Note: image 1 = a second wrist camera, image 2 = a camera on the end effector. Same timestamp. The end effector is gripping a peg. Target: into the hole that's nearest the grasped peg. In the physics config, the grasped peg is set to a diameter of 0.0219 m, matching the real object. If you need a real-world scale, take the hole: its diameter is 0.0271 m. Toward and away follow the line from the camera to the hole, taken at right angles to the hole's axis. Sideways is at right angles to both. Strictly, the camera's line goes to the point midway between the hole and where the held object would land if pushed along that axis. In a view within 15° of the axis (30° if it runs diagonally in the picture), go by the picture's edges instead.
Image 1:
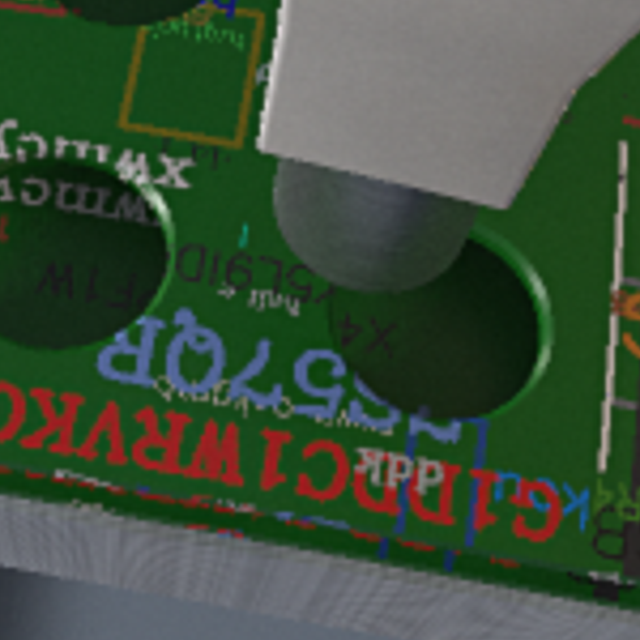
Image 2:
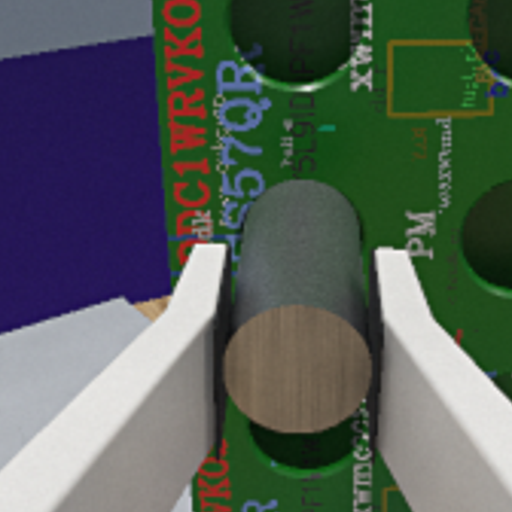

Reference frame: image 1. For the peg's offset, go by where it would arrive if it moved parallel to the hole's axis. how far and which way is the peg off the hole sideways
12.5 mm left

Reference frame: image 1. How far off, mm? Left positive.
12.5 mm

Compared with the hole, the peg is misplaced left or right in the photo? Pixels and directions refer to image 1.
Left
